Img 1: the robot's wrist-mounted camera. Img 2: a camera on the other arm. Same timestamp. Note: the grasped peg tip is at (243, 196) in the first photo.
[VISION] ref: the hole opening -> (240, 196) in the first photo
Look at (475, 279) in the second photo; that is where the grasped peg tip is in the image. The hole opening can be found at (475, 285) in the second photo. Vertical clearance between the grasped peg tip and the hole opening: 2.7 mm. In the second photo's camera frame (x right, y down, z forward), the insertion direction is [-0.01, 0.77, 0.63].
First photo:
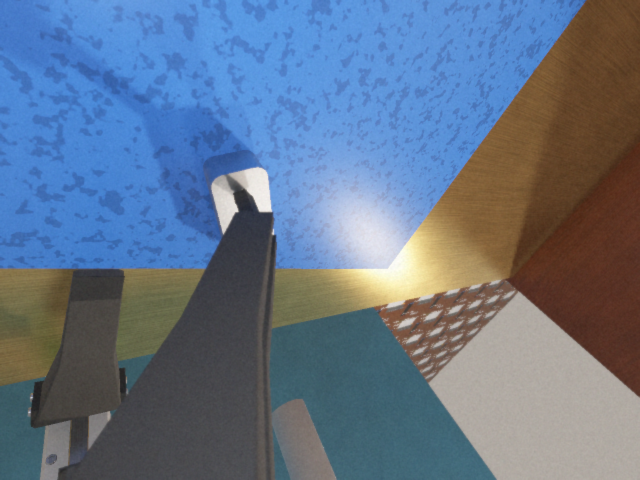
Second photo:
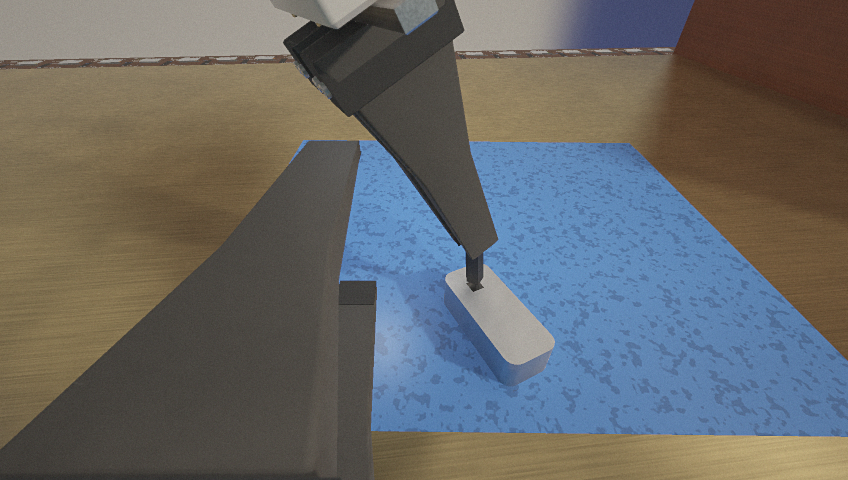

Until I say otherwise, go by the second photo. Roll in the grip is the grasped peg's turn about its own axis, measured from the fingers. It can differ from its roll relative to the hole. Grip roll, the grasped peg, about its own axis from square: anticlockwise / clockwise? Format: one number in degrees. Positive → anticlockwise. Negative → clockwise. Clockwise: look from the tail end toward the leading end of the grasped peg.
+31
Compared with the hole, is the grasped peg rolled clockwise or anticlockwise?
anticlockwise
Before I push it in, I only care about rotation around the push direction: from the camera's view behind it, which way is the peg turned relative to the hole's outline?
Counterclockwise
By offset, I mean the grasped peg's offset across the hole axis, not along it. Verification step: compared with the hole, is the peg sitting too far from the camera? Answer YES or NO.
YES
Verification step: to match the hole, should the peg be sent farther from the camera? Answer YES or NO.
NO
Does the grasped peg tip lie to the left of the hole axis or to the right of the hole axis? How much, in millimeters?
0 mm
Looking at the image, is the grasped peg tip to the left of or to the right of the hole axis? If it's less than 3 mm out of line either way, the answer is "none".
none
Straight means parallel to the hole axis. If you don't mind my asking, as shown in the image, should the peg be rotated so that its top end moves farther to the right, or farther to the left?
Its top end should move 6° farther to the right.
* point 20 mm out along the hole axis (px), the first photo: (252, 219)
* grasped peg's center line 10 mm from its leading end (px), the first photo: (247, 206)
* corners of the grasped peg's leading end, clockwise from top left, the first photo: (233, 196), (244, 187), (253, 196), (242, 204)
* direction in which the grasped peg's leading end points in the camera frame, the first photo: [-0.37, -0.61, 0.70]
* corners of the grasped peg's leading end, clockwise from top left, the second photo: (471, 273), (483, 277), (478, 285), (466, 281)
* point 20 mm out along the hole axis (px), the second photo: (478, 259)
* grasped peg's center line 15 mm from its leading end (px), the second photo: (474, 260)
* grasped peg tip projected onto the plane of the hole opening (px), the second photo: (474, 282)
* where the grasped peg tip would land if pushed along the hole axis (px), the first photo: (241, 193)
